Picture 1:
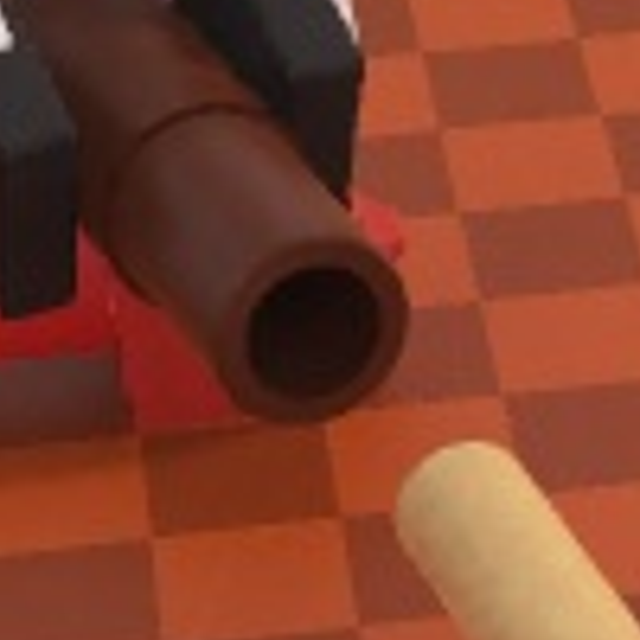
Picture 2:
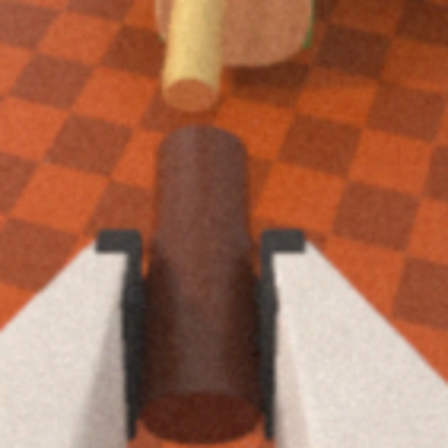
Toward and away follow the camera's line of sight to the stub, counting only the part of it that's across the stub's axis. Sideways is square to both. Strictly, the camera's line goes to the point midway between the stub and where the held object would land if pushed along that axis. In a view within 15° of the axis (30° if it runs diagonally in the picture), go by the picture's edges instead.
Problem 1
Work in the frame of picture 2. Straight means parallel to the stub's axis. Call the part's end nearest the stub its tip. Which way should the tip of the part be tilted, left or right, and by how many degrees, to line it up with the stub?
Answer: Right, 4 degrees

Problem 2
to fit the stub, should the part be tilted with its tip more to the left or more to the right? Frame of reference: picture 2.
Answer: right

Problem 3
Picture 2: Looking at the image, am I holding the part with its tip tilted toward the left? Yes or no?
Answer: Yes

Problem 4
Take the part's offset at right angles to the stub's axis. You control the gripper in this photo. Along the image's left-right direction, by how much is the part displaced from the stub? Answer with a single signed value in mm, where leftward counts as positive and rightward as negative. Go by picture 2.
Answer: -3 mm

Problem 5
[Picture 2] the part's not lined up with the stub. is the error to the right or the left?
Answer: to the right

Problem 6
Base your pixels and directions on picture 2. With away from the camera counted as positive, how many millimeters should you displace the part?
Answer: 4 mm

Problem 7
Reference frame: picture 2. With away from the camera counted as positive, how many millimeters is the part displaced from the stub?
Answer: -4 mm

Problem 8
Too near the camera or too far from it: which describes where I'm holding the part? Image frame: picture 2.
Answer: Too near the camera.
